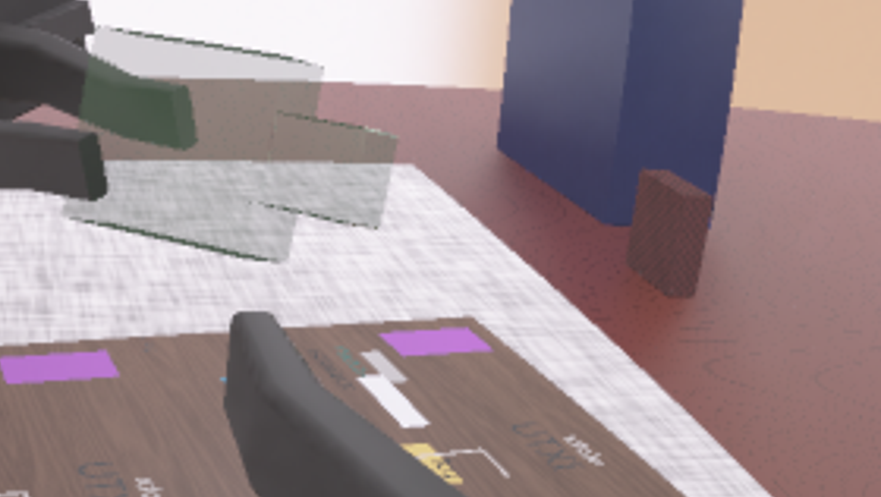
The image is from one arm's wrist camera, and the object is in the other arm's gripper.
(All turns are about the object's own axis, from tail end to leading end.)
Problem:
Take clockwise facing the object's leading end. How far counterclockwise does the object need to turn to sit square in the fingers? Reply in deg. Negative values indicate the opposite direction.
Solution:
29

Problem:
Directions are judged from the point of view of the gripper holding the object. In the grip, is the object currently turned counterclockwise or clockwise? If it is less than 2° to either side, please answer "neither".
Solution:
Counterclockwise

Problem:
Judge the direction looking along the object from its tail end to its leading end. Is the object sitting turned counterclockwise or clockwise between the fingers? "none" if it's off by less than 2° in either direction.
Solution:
Counterclockwise

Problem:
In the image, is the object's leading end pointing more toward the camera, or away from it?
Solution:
Toward
